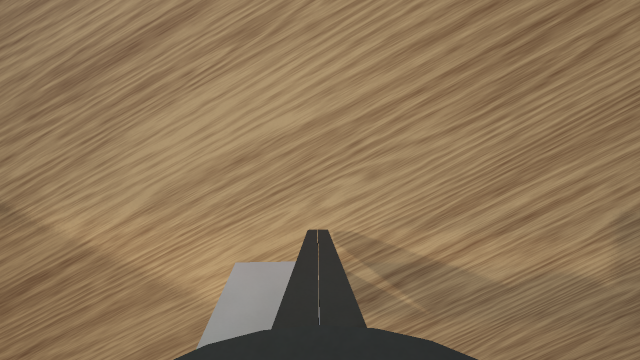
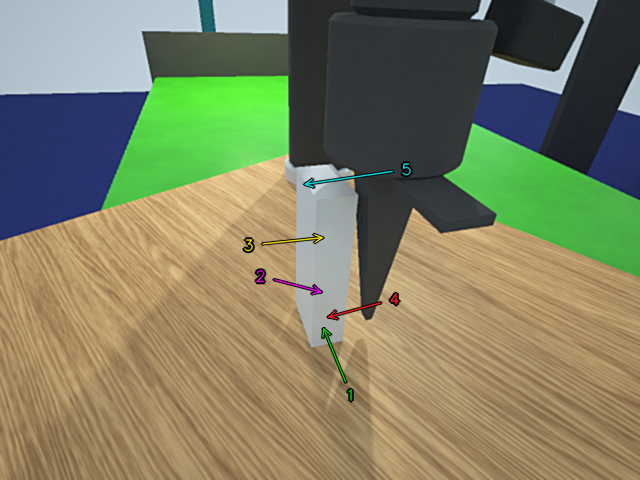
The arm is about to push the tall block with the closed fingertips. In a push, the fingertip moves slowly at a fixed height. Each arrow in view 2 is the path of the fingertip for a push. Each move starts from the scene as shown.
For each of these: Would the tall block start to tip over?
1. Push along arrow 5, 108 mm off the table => Yes.
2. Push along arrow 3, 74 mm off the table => Yes.
